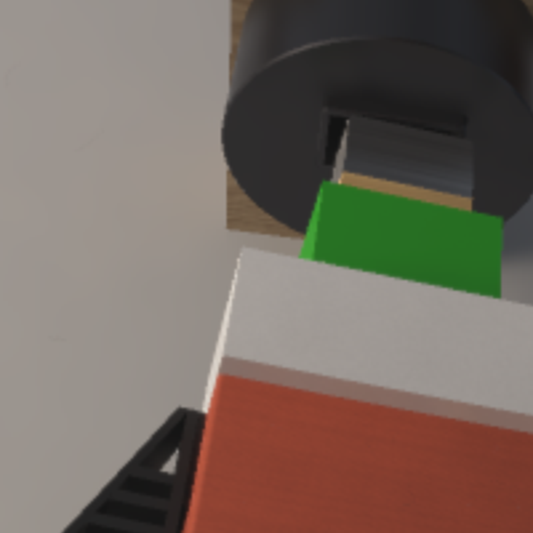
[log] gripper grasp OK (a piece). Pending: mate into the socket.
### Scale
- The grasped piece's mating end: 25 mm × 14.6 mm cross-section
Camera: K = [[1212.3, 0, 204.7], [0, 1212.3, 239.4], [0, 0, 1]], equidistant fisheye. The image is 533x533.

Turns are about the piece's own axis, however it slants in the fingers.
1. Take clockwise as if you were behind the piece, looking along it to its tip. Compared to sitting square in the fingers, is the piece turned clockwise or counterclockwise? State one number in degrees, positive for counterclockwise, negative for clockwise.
0
